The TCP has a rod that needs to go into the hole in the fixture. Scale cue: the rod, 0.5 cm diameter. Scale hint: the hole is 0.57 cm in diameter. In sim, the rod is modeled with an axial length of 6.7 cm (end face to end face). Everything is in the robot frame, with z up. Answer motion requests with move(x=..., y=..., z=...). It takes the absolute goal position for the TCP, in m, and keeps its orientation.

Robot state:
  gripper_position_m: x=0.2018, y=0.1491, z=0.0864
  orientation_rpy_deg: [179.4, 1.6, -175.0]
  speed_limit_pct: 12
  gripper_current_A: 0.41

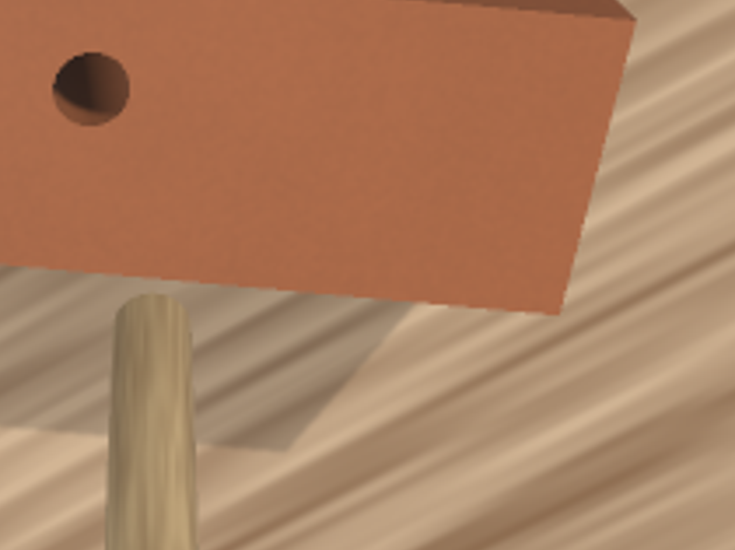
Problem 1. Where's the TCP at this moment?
x=0.2018, y=0.1491, z=0.0864
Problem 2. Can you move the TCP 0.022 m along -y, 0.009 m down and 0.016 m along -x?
move(x=0.1858, y=0.1271, z=0.0774)
